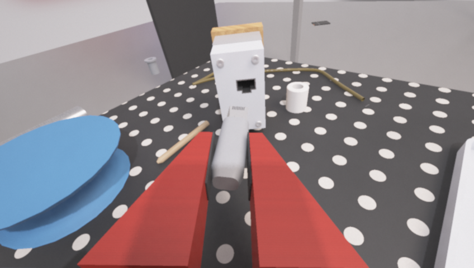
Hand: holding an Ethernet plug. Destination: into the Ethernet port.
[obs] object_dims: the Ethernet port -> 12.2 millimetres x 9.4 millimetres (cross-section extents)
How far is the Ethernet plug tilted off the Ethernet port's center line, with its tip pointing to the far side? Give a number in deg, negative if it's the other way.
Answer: -0.4

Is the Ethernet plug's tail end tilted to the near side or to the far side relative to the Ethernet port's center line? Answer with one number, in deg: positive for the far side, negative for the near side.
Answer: 0.4

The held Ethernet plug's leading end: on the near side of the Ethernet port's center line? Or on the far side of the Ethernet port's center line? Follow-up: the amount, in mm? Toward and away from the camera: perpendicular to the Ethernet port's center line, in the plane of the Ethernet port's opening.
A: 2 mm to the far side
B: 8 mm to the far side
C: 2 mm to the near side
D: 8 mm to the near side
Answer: B

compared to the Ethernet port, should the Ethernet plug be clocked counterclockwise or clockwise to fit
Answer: counterclockwise

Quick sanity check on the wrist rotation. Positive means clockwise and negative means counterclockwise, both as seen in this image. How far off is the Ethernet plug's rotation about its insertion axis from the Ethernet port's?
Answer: 7.0°
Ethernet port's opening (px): [246, 84]
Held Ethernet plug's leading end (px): [238, 110]
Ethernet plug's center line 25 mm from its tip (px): [234, 136]
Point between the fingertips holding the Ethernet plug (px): [230, 140]
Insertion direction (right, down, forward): [0.01, -0.64, 0.77]
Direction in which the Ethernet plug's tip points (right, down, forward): [0.11, -0.65, 0.75]
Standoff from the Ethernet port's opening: 21 mm
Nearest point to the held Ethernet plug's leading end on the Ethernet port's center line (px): [247, 100]
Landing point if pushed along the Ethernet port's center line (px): [238, 94]
